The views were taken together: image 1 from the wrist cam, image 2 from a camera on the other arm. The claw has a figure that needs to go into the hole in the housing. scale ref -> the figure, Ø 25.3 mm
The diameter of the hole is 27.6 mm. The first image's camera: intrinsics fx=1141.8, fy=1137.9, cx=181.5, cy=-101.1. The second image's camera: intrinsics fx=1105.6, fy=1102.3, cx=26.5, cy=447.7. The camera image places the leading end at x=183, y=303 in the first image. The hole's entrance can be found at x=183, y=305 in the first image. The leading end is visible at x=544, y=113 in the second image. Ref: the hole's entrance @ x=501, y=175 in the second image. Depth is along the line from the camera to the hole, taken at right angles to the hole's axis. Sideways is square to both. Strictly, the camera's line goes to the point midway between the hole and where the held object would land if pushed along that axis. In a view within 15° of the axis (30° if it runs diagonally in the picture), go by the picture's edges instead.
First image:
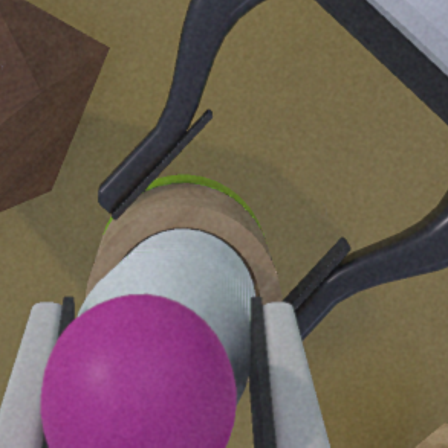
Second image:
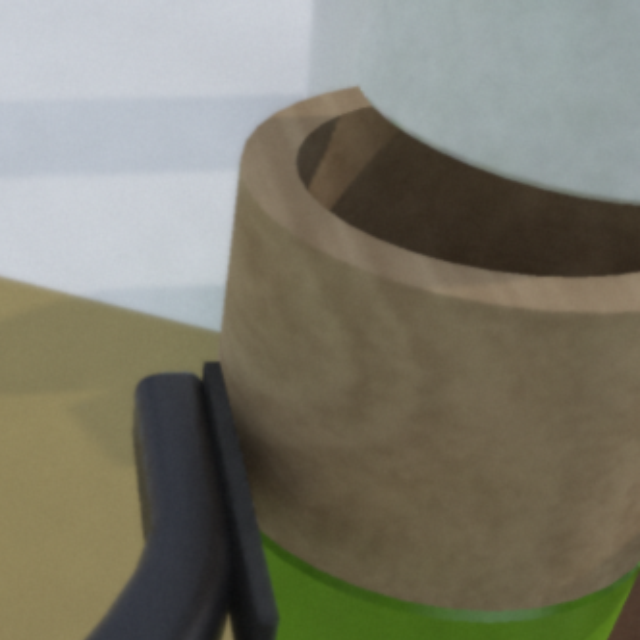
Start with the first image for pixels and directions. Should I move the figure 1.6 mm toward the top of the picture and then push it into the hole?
Not yet. That move goes the wrong way. Tilt the figure's rear end 4.5 degrees right and 6.2 degrees toward the bottom of the picture, pivoting on its leading end. Move the figure 1.6 mm toward the bottom of the picture. Then slide it straight in.

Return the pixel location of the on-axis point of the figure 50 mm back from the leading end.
x=154, y=363

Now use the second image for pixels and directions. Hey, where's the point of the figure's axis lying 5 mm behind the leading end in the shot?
x=578, y=36

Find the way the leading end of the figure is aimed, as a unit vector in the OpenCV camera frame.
[-0.12, 0.75, 0.65]

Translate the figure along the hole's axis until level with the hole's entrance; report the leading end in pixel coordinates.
x=524, y=182

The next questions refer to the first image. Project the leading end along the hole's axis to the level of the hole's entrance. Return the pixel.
x=183, y=296
